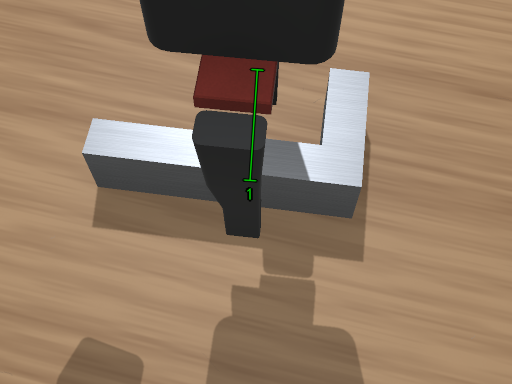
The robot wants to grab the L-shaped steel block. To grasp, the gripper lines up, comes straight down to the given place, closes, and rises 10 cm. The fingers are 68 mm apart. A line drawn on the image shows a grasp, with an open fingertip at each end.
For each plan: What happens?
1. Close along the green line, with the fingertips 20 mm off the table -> A finger hits the L-shaped steel block on the way in.
